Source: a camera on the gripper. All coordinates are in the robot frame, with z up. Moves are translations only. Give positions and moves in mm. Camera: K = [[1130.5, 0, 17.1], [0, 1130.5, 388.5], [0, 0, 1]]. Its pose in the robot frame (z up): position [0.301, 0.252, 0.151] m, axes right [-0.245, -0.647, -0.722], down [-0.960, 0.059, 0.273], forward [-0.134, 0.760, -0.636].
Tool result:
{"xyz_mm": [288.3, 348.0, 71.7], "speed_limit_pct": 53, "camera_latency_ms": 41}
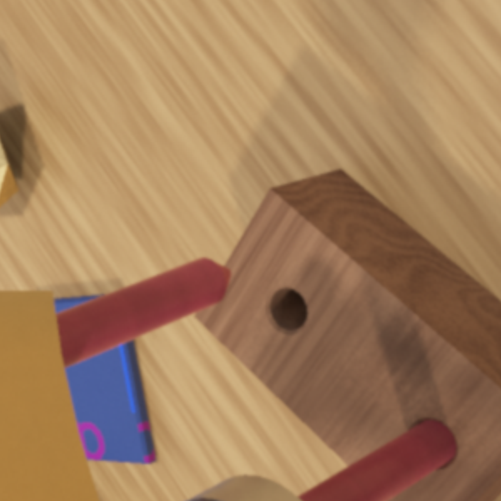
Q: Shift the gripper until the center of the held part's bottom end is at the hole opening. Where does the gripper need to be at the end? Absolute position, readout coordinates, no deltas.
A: [279.7, 354.9, 52.0]
